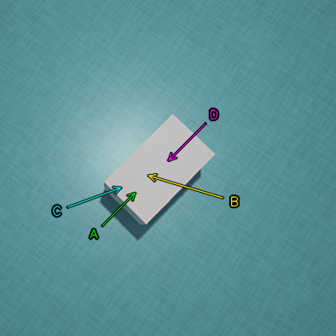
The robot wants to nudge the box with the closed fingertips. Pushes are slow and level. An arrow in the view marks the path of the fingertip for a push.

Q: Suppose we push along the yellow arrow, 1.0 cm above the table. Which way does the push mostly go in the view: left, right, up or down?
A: left

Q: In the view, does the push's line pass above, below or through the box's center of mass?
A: Through it

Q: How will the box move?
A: It slides along with almost no turn.
